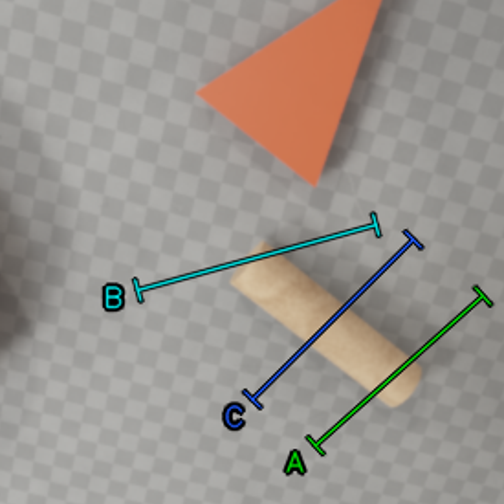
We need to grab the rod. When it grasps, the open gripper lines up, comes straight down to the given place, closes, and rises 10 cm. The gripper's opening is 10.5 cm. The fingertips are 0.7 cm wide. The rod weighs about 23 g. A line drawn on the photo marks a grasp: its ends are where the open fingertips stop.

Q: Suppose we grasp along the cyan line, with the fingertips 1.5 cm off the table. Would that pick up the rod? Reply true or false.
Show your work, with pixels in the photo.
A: Open fingertips: (137, 290) and (375, 224)
Way in: clear.
The fingers overlap it by 0.8 cm from their tips.
They meet a corner or a slope.
That's too steep for friction to hold.
Answer: false
